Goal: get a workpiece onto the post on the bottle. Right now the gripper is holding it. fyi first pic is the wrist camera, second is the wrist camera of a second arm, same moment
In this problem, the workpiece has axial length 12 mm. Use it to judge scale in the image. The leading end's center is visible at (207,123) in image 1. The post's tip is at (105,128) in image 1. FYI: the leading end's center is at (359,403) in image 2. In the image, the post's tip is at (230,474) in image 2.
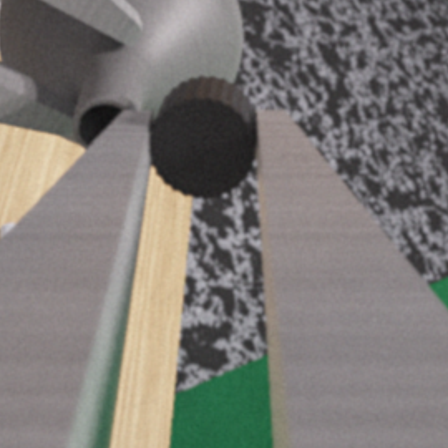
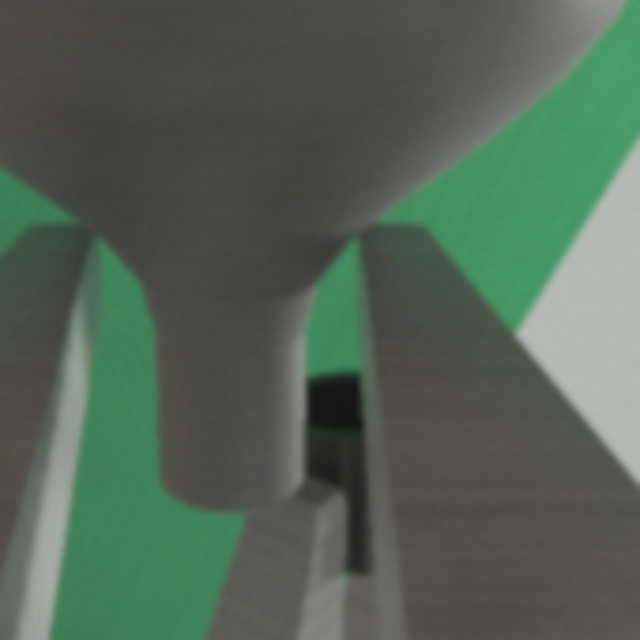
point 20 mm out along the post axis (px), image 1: (93,192)
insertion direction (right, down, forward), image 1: [-0.07, -0.43, 0.90]
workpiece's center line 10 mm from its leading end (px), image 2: (361,512)
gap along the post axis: 1.4 mm
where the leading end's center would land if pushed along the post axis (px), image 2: (360,389)
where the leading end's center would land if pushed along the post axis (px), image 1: (206,119)
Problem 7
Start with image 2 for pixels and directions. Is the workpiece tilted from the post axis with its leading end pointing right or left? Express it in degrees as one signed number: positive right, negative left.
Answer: -2
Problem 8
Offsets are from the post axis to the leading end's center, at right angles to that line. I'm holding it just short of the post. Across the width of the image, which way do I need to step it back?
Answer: To the left.
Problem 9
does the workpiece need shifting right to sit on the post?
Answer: no
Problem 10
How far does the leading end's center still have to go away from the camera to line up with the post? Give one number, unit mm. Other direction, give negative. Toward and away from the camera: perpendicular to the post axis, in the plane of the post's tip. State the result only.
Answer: -13.4
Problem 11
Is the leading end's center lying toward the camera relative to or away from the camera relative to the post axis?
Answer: away
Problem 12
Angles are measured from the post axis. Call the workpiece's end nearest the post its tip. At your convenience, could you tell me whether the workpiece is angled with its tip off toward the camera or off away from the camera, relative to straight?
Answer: Away
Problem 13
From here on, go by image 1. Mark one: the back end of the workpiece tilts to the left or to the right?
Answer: left
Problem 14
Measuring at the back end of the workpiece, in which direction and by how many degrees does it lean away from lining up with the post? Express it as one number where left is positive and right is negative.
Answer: +7°
